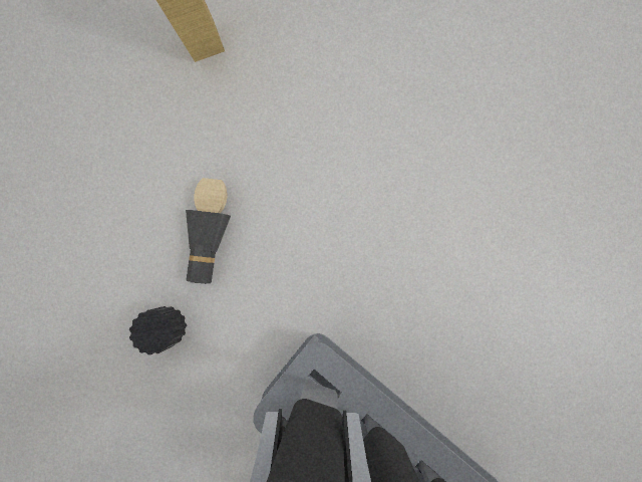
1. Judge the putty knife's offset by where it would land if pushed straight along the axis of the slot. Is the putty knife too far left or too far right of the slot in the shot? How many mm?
Left, 2 mm
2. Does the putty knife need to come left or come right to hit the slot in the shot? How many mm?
Right, 2 mm
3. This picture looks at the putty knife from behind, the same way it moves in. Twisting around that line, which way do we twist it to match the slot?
Clockwise.
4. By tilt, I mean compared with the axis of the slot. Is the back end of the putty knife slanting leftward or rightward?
It slants leftward.
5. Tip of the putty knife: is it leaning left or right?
Right.
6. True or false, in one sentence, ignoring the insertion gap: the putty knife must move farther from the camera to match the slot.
True, it must move farther from the camera.
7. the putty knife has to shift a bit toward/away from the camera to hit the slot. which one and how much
away, 1 mm
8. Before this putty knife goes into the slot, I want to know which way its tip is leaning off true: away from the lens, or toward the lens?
Away from the lens
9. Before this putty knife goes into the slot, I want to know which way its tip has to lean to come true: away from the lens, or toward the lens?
Toward the lens
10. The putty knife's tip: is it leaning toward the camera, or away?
away
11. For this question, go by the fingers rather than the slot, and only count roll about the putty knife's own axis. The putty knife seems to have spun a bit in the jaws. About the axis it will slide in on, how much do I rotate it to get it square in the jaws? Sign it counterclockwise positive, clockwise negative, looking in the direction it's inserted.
15°
